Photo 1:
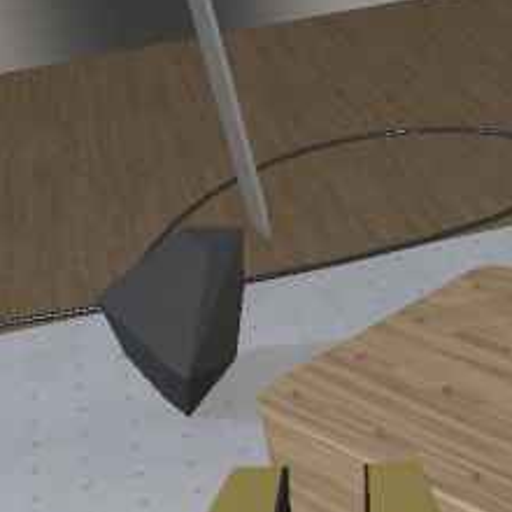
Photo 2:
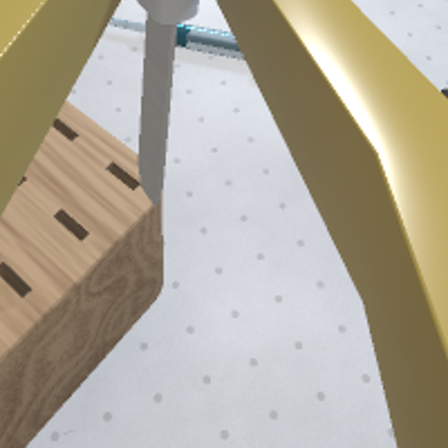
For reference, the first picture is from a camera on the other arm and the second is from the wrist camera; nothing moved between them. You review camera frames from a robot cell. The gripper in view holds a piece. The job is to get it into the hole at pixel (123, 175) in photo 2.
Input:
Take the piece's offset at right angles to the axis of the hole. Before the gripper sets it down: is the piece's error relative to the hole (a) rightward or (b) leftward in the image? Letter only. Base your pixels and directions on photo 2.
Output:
a
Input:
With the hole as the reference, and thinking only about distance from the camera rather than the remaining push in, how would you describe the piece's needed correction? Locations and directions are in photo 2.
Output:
Further from the camera
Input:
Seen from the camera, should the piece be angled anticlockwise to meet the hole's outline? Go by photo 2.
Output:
Yes
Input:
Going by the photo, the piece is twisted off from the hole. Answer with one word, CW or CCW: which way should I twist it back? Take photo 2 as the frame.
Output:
CCW
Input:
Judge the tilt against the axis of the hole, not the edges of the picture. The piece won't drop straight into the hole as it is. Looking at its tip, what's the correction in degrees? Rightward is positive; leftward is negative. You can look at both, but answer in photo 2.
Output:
+4°
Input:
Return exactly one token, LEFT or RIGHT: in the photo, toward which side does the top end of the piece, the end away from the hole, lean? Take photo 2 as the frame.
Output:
RIGHT
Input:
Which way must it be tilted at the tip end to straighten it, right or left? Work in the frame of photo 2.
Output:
right
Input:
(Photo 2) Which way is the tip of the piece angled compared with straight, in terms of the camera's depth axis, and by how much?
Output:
Toward the camera, 5°
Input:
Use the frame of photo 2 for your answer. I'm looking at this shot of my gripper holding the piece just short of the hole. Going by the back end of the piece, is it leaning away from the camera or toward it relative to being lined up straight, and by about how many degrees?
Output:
Away from the camera, 5°
